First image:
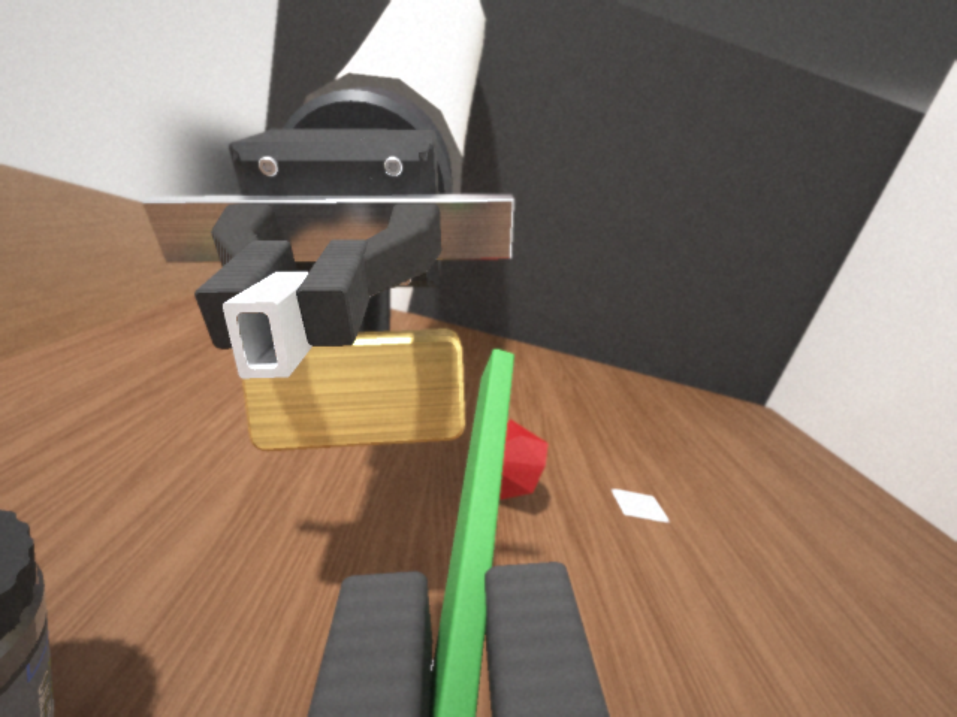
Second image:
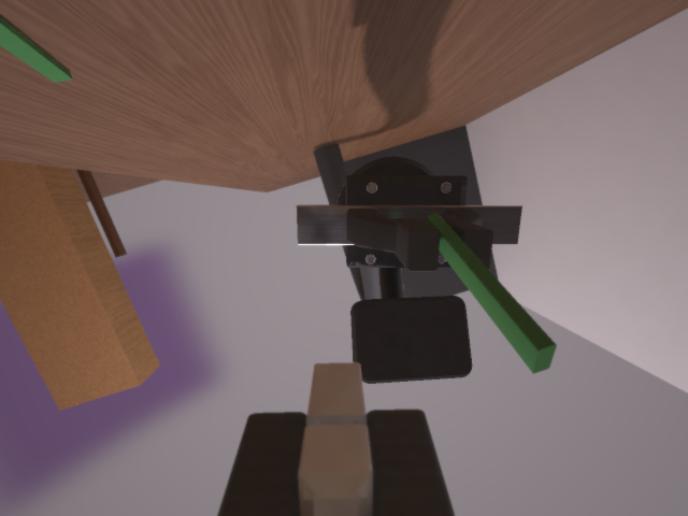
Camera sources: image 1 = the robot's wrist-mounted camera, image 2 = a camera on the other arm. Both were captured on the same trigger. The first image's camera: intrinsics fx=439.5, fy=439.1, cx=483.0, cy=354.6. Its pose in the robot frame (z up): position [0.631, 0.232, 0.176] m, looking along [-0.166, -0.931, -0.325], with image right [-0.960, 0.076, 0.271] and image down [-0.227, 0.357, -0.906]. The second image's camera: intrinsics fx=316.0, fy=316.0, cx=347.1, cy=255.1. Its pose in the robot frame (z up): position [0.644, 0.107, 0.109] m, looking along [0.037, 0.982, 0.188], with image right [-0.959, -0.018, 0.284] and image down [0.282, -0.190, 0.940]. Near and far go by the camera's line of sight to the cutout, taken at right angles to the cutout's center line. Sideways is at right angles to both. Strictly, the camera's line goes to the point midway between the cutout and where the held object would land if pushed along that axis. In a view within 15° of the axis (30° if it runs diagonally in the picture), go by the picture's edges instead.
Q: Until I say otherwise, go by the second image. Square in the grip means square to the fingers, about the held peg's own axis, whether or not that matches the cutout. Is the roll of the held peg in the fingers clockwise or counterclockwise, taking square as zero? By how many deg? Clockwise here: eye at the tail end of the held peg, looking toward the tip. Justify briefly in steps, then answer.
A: Across its tip, its midline runs from [535, 362] to [553, 356]
Square in the fingers, that would run from [535, 361] to [552, 358]
So it's rolled about 14° clockwise
Answer: 14 degrees clockwise

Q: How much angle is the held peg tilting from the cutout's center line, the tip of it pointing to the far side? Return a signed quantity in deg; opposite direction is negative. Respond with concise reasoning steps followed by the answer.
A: Tip at [544, 359]
50 mm back along its center line: [433, 226]
If it were straight, that would be at [453, 281]
The difference has a component of 63.1 px to the near side
At about 2.86 px/mm, that's 63.1 / 2.86 = 22.1 mm
Its tail end leans asin(22.1 / 50) = 26° that way, so its tip points to the far side
Answer: 26

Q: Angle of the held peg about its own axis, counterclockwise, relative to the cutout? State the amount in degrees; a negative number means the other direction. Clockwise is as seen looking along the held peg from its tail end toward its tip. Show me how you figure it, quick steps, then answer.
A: Across its tip, its midline runs from [535, 362] to [553, 356]
Matched to the cutout, that would run from [536, 361] to [552, 358]
So it's rolled about 16° clockwise
Answer: -16
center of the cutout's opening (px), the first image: [257, 341]
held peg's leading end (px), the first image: [497, 367]
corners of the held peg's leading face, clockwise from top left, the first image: [493, 348], [515, 354], [500, 385], [480, 379]
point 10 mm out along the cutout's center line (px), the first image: [230, 366]
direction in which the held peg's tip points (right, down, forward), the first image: [0.12, -0.72, 0.68]
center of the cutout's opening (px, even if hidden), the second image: [337, 395]
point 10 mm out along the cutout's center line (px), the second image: [338, 365]
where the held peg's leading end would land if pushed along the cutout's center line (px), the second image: [551, 366]
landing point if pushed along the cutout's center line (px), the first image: [495, 362]

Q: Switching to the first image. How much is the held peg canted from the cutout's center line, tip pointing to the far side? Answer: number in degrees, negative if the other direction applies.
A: -26

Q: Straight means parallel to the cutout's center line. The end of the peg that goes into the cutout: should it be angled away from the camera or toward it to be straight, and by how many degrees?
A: Away from the camera, 26°

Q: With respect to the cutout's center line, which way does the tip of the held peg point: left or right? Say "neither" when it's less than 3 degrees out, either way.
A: neither
